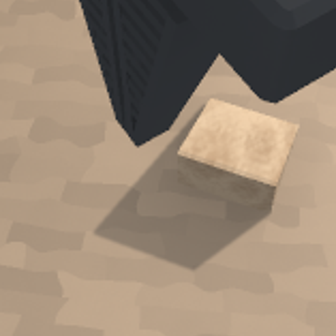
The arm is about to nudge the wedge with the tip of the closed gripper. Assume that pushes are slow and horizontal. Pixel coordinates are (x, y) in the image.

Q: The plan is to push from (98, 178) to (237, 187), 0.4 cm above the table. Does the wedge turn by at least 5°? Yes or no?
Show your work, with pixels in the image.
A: In the image, it goes mostly right.
The center of mass is at (236, 156). Projected to the push's height, it's at (235, 161).
The push's line passes below the center of mass.
Pushing right, below the center of mass, turns it counterclockwise.
Answer: Yes
